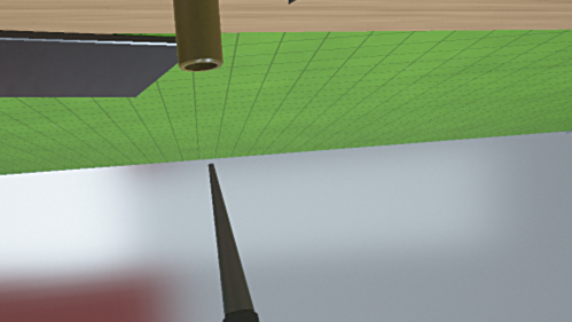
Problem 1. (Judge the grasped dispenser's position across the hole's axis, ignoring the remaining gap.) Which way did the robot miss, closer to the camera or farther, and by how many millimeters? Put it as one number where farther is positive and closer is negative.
+5.3 mm
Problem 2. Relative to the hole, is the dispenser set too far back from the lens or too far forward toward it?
Too far back from the lens, 5.3 mm.
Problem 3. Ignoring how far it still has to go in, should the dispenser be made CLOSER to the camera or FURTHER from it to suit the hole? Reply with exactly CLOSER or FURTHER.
CLOSER
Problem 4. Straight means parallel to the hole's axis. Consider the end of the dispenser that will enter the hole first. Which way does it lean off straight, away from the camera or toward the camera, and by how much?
Away from the camera, 20.7°
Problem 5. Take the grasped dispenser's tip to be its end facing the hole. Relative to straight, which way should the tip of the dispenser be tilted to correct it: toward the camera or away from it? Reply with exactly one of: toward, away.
toward
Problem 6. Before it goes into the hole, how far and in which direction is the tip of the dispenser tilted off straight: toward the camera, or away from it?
20.7° away from the camera
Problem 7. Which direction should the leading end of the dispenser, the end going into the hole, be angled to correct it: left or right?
right
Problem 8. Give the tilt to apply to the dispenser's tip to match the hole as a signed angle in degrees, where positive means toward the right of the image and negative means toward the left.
+5.8°
